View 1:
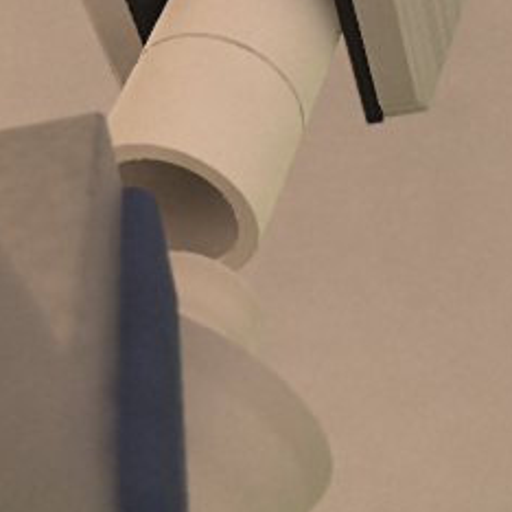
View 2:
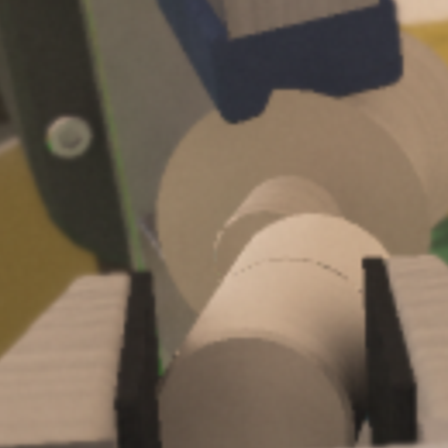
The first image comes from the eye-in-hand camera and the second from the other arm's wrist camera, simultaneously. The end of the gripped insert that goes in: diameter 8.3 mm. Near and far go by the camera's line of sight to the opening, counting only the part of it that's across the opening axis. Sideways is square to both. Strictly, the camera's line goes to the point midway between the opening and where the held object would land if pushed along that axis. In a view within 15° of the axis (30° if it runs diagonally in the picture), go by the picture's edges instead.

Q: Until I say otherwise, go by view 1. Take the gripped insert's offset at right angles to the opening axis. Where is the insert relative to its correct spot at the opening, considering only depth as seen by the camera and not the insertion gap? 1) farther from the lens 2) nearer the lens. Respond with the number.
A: 2
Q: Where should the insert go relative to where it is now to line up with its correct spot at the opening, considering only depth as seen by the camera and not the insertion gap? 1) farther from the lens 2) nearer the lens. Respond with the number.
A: 1
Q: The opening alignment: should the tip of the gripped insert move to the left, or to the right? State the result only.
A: left
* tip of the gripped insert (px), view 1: (198, 296)
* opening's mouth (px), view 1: (167, 215)
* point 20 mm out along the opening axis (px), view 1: (51, 472)
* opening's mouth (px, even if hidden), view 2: (316, 298)
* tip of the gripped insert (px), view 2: (267, 262)
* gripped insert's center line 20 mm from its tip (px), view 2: (318, 189)
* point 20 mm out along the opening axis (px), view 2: (356, 217)
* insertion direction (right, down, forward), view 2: [-0.16, 0.36, -0.92]
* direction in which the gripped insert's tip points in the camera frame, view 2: [-0.19, 0.36, -0.91]
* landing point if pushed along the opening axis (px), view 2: (249, 292)
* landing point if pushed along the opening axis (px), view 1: (234, 211)
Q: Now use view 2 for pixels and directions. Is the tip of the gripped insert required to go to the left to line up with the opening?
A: no
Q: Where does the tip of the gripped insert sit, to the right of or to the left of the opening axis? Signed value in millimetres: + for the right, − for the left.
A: -4.3
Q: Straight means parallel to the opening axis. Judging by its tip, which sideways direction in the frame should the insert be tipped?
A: Right
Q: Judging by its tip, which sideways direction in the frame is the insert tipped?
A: Left
